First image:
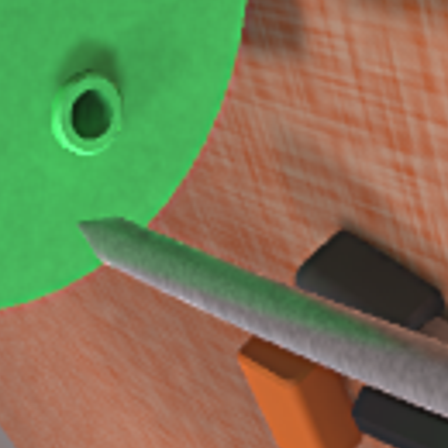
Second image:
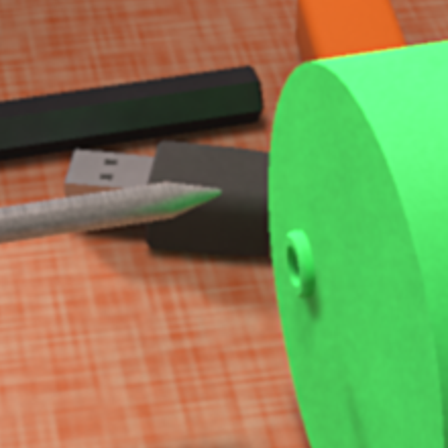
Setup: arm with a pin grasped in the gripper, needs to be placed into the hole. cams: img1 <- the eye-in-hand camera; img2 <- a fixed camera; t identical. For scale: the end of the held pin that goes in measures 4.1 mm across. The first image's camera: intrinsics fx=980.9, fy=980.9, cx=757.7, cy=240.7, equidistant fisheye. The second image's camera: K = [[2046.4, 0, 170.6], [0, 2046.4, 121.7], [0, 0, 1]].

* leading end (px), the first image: [80, 224]
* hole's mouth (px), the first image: [92, 114]
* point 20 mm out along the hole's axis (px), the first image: [199, 142]
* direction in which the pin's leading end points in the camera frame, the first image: [-0.91, -0.22, 0.35]
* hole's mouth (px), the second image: [293, 265]
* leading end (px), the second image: [220, 191]
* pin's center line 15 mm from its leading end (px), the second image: [93, 211]
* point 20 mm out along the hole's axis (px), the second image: [127, 294]
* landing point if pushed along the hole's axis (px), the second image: [282, 181]
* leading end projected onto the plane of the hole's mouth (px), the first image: [47, 209]
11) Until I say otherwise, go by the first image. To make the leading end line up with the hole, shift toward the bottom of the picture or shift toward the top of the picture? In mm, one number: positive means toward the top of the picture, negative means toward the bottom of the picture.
9.8
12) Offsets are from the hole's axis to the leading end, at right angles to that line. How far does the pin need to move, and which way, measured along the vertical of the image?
9.8 mm toward the top
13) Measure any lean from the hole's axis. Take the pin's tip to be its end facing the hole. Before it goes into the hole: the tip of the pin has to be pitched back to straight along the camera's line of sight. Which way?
Away from the lens
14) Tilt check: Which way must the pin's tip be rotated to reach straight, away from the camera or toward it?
The tip must be rotated 2° away from the camera.
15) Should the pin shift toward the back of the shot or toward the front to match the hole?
Toward the back
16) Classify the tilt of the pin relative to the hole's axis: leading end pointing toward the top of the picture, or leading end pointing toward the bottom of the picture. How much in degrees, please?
0 deg
